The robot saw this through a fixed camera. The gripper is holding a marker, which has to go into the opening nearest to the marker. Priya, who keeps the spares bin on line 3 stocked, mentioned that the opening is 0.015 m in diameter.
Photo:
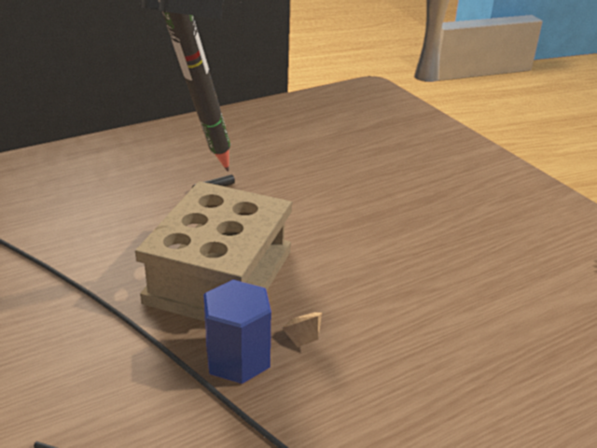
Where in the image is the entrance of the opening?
(230, 228)

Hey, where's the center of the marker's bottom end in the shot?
(227, 171)

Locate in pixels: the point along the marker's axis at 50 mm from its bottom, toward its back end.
(207, 108)

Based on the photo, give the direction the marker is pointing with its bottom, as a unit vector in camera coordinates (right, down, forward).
[0.10, 0.52, 0.85]

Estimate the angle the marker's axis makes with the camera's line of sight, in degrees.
38°

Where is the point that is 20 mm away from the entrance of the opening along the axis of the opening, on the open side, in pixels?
(229, 197)

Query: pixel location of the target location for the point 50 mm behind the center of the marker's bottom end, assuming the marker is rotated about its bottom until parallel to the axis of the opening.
(225, 82)

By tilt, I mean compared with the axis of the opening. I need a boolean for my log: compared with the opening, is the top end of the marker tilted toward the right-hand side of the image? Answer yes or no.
no

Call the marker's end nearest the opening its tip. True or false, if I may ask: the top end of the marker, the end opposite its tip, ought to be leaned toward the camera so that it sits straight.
False

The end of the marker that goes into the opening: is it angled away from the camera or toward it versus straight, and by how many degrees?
Away from the camera, 24°

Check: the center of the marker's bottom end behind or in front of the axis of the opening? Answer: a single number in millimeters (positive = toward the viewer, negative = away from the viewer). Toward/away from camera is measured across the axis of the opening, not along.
-3

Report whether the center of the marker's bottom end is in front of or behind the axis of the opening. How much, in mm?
behind, 3 mm

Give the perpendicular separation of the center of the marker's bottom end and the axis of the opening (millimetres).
3 mm

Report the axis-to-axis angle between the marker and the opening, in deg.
25°
